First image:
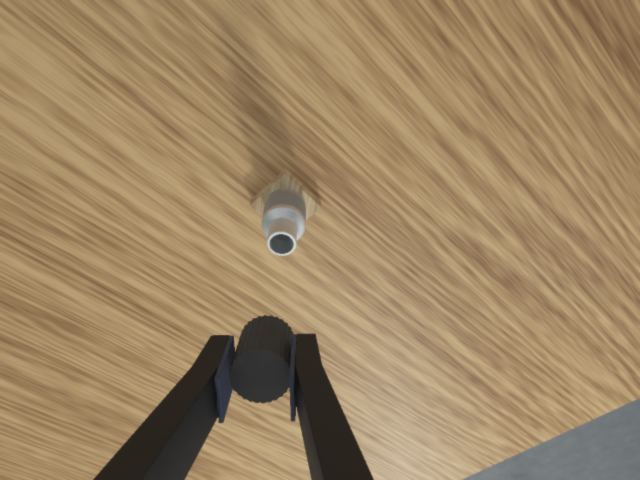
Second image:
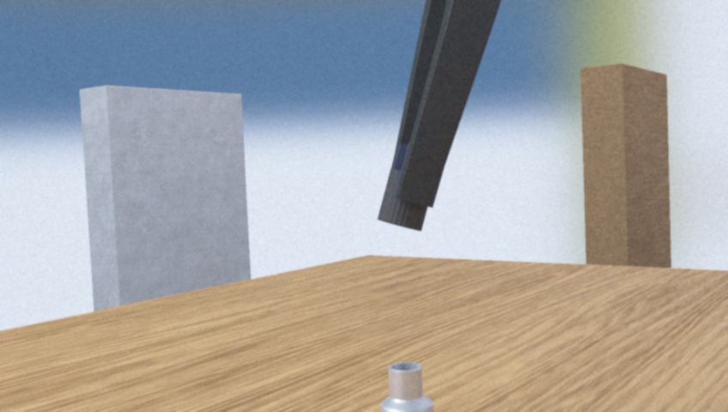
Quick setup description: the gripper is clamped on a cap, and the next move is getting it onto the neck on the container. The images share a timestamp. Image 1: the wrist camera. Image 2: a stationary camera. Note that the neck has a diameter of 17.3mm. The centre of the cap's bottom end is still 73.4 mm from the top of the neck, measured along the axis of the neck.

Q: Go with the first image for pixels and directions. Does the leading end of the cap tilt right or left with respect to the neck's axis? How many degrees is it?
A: right, 2.0 degrees
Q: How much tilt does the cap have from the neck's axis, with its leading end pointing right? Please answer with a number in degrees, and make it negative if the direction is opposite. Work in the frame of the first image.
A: +2.0
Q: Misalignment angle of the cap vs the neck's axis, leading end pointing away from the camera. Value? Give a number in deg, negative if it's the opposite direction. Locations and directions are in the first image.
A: +17.3
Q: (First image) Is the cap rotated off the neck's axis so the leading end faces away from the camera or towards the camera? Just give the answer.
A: away
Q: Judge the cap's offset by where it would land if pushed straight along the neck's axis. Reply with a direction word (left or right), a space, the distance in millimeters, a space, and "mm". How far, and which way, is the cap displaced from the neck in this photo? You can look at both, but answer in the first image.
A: left 1.8 mm
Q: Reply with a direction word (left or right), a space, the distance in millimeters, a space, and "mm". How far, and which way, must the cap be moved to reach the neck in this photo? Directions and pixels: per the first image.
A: right 1.8 mm
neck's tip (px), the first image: [281, 244]
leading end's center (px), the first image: [267, 339]
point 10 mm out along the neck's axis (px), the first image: [280, 254]
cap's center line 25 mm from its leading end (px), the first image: [261, 373]
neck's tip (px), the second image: [405, 366]
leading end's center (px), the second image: [399, 225]
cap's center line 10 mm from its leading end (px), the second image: [404, 206]
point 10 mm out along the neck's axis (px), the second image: [404, 347]
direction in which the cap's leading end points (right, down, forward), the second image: [-0.25, 0.97, 0.02]
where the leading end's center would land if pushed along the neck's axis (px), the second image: [405, 365]
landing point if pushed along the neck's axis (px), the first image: [278, 243]
